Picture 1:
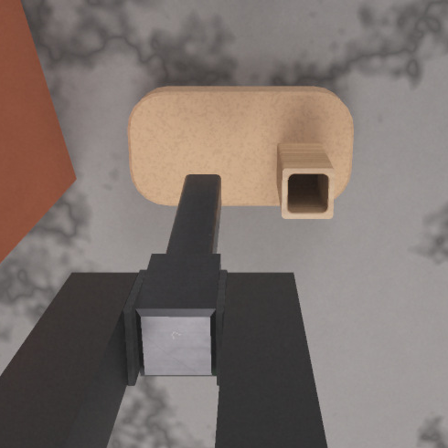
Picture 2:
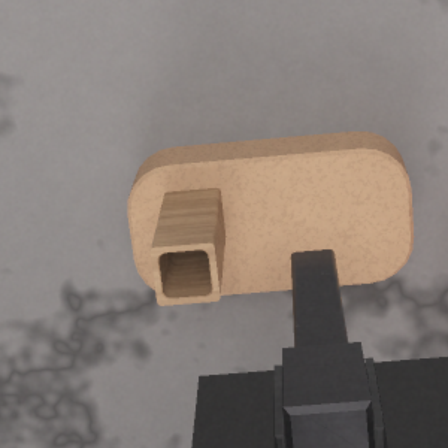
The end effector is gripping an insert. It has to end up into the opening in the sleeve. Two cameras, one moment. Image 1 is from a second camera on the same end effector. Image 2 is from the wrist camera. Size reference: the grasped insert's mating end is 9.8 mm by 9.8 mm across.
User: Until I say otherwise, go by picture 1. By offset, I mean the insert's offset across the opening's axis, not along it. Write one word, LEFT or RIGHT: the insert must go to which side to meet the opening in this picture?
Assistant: RIGHT
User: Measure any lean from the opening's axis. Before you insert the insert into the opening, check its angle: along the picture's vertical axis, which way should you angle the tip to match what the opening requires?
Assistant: Down
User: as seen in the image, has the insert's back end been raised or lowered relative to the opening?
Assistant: it's been lowered.
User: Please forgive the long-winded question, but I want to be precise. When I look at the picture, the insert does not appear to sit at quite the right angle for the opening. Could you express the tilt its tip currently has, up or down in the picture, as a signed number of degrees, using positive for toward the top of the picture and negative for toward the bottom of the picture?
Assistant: +4°
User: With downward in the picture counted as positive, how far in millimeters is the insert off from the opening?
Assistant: -1 mm
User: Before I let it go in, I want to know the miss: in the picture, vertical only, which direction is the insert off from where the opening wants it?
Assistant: Up
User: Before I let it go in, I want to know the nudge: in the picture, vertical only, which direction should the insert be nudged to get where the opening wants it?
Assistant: Down
